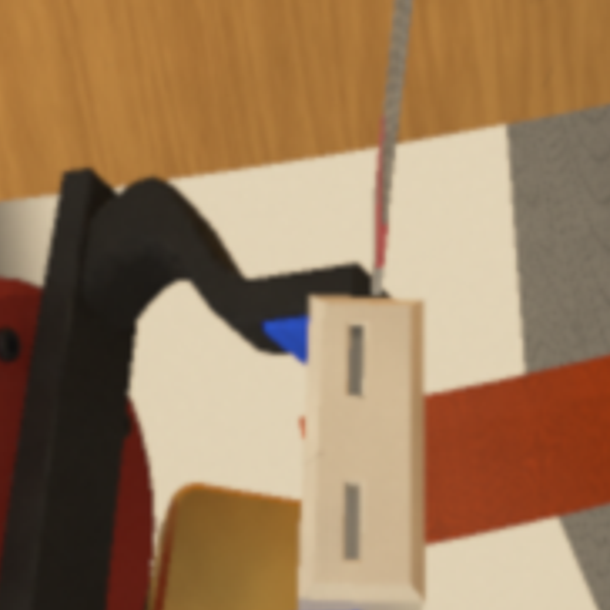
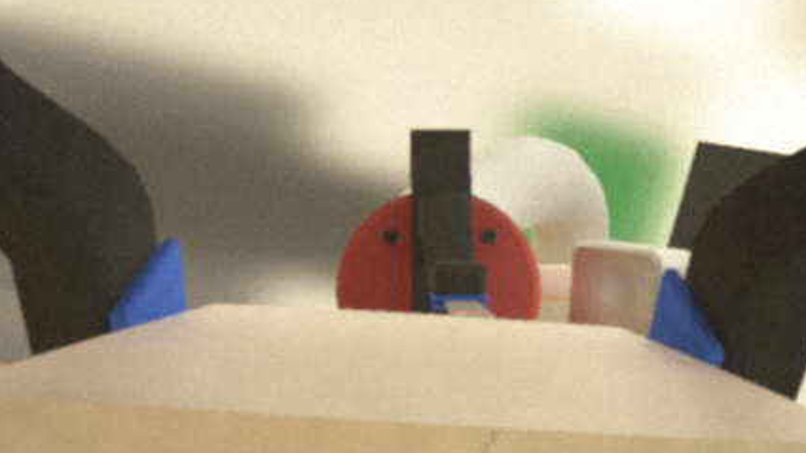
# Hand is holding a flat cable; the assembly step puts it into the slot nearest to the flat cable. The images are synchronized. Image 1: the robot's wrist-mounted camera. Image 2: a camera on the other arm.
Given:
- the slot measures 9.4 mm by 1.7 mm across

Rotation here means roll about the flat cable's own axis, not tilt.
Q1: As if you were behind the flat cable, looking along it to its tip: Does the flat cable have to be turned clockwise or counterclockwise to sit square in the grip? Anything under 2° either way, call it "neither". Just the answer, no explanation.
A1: Clockwise
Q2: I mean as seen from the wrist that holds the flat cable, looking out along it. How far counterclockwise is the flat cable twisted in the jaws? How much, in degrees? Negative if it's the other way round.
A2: 4
